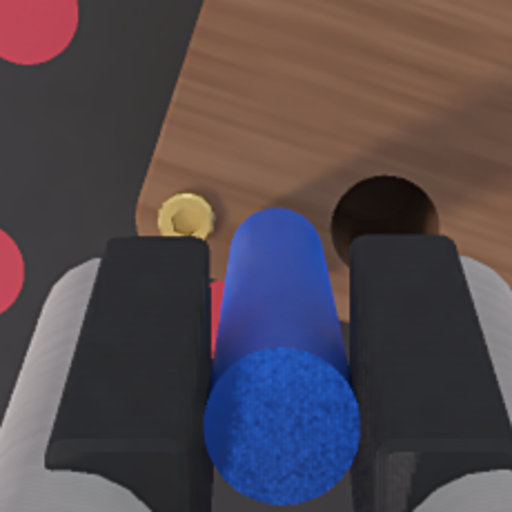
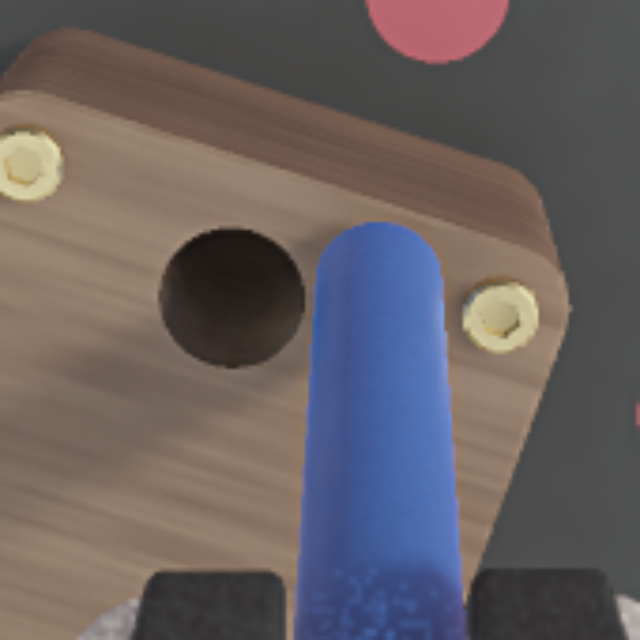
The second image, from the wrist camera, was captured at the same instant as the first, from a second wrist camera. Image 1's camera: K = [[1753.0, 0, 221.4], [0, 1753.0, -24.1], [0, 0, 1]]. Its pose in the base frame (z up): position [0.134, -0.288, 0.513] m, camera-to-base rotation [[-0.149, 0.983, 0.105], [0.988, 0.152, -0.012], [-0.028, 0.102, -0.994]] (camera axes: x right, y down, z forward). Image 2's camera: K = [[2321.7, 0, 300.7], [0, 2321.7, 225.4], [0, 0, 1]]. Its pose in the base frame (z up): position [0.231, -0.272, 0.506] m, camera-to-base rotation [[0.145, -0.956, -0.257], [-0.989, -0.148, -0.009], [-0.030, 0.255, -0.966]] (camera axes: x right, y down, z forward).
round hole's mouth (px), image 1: [385, 228]
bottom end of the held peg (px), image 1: [276, 254]
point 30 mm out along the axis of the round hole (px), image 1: [406, 311]
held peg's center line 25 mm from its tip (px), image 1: [277, 293]
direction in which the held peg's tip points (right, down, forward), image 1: [0.03, 0.02, 1.00]
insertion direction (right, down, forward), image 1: [0.03, -0.10, 0.99]
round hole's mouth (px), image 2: [231, 298]
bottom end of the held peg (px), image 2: [378, 280]
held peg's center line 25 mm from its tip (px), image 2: [378, 425]
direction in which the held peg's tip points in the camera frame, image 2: [0.03, -0.37, 0.93]
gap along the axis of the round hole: 2.5 mm
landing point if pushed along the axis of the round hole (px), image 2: [378, 271]
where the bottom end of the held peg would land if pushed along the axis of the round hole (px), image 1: [276, 248]
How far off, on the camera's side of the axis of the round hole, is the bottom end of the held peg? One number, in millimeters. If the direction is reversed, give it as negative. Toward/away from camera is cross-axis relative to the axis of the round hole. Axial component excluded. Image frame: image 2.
3.4
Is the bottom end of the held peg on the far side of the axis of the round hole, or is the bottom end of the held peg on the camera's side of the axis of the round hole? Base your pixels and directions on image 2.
camera's side
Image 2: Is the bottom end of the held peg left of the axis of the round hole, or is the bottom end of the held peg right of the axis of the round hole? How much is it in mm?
11.2 mm right
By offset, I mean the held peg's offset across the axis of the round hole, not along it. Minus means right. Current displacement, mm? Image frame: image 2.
-11.2 mm
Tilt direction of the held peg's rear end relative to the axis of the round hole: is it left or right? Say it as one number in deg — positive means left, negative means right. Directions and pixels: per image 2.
-1
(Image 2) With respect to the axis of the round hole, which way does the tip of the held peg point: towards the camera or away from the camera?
towards
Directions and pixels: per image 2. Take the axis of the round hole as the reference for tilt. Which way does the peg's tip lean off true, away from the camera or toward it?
Toward
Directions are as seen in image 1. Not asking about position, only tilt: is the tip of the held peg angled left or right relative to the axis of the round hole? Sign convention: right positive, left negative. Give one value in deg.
0
